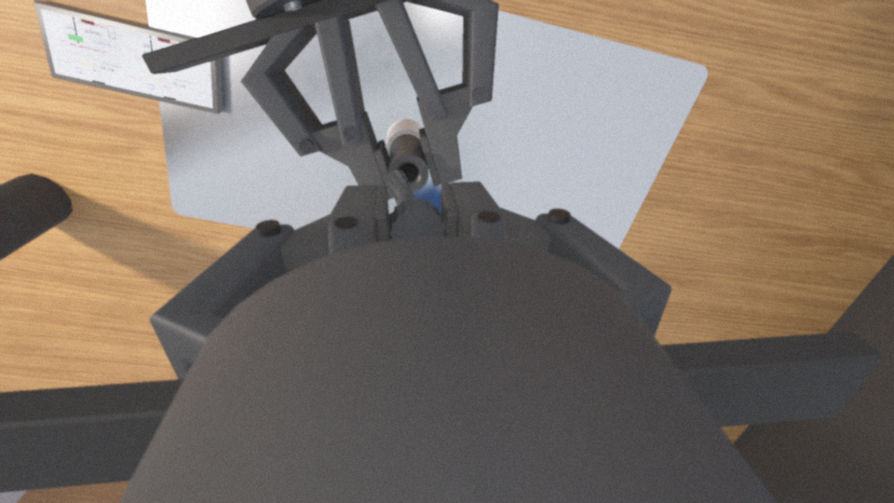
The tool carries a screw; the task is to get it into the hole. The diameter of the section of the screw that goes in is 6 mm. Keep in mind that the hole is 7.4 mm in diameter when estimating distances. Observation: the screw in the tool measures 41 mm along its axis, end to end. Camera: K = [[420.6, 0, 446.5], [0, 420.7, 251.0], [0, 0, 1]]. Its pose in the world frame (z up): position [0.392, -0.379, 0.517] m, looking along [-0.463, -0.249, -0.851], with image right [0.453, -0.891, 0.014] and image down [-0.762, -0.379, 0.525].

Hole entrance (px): (408, 174)
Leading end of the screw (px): (396, 177)
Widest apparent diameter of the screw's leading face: 17 px
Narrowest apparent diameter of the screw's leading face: 16 px
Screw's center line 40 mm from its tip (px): (417, 231)
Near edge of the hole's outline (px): (408, 163)
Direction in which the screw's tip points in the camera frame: [-0.23, -0.49, 0.84]
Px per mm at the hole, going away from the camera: 2.8
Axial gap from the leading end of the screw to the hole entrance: 0.003 m
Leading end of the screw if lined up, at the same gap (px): (409, 177)
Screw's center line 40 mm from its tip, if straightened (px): (396, 234)
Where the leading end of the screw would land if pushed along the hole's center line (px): (396, 174)

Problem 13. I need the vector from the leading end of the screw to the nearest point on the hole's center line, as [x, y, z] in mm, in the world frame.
[1.8, -3.7, -0.4]

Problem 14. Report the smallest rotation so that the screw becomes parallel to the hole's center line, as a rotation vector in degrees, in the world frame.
[-7, -4, 0]

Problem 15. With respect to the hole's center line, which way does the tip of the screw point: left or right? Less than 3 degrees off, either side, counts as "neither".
Left

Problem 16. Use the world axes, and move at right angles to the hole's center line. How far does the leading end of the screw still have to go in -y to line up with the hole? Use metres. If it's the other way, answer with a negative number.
+0.004

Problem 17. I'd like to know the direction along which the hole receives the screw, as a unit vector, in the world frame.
[-0.05, 0.07, -1.00]
